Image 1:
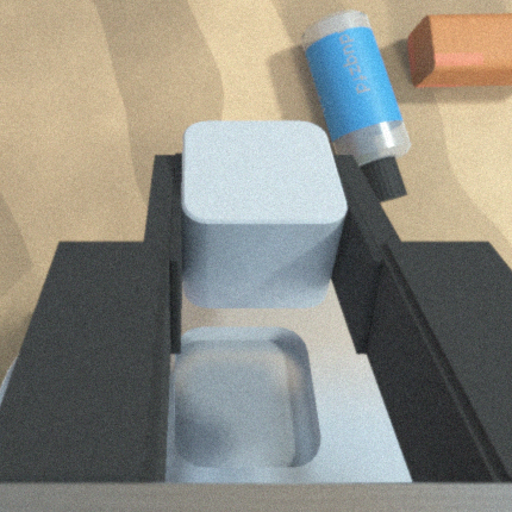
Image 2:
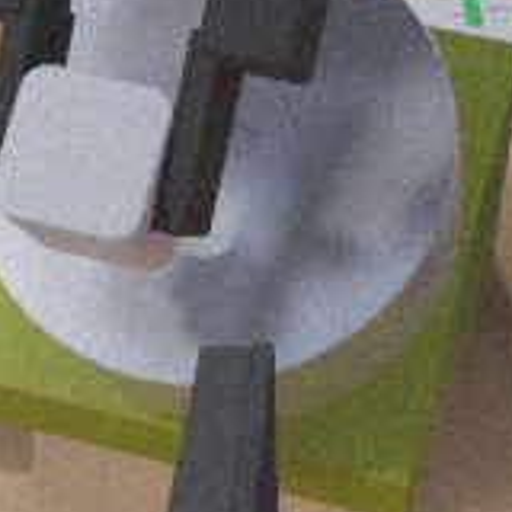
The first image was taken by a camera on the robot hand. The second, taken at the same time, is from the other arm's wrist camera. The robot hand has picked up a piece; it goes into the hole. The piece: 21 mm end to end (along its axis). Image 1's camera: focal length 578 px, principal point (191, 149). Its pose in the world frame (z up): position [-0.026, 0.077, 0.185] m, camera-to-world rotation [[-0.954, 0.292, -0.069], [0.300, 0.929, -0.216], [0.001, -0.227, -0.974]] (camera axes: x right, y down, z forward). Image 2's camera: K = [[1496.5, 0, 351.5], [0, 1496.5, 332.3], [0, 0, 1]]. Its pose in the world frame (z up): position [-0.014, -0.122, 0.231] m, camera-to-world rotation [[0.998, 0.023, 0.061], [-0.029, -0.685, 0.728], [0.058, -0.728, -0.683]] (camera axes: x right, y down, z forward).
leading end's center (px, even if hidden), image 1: (250, 252)
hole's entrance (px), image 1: (244, 391)
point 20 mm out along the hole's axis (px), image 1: (251, 342)
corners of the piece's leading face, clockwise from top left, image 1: (186, 206), (306, 206), (327, 307), (185, 307)
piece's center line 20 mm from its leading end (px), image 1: (258, 170)
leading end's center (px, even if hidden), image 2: (117, 189)
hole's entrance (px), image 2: (178, 177)
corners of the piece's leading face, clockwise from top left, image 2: (70, 107), (205, 136), (166, 274), (30, 242)
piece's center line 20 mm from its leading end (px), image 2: (82, 153)
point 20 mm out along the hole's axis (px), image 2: (154, 134)
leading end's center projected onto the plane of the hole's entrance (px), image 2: (155, 244)
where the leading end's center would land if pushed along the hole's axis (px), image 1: (241, 328)
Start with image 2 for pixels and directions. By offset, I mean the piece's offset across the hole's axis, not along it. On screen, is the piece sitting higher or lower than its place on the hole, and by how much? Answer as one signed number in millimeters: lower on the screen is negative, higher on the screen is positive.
-13 mm
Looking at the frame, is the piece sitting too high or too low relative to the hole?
Too low
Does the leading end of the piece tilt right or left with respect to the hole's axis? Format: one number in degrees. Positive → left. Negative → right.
-1.2
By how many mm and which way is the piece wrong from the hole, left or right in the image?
4 mm left
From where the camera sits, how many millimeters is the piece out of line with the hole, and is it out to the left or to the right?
4 mm, to the left
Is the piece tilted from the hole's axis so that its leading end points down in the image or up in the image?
up
